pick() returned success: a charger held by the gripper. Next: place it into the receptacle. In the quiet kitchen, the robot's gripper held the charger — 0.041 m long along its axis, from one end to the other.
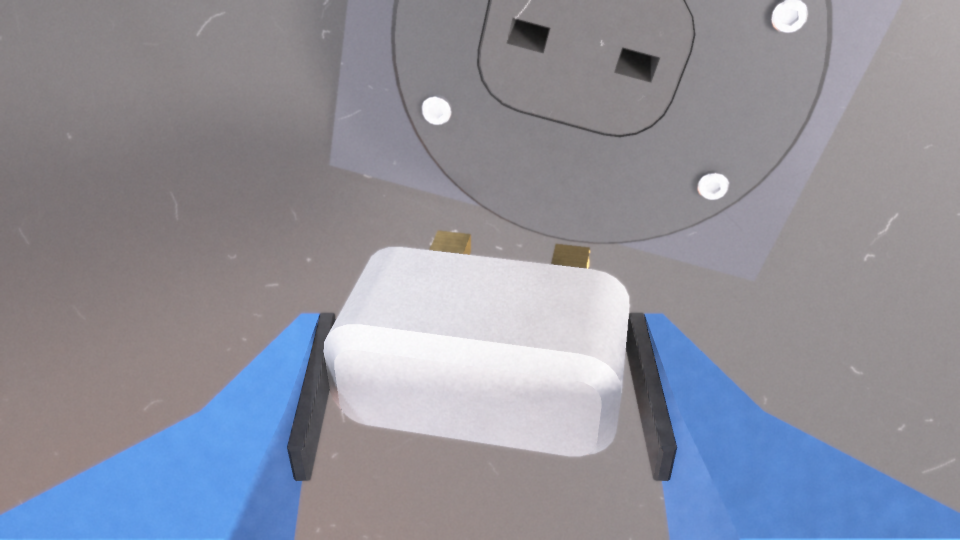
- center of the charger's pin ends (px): [513, 246]
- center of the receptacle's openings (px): [582, 50]
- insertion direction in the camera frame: [0.16, -0.57, 0.81]
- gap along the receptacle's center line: 30.8 mm
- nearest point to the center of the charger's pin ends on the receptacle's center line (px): [570, 115]
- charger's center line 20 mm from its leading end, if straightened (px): [497, 312]
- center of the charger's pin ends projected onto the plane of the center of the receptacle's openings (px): [531, 168]
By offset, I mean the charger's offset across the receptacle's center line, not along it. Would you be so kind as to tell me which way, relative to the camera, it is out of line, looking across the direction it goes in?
Away from the camera
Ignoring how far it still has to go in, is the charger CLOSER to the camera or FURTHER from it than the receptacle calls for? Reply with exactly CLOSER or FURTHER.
FURTHER
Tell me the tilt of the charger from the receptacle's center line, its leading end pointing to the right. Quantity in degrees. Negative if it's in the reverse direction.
+2
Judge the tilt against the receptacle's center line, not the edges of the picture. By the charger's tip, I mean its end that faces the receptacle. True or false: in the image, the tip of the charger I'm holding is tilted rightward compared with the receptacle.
True
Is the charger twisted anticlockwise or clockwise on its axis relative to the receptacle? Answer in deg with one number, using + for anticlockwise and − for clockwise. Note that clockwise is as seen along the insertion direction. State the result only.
+12
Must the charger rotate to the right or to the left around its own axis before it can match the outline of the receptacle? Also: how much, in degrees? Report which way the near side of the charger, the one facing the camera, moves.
12° right
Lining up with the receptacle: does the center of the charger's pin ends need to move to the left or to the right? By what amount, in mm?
5.0 mm right
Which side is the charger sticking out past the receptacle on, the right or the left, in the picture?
left
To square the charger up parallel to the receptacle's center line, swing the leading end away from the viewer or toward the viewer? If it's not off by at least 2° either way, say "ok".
ok
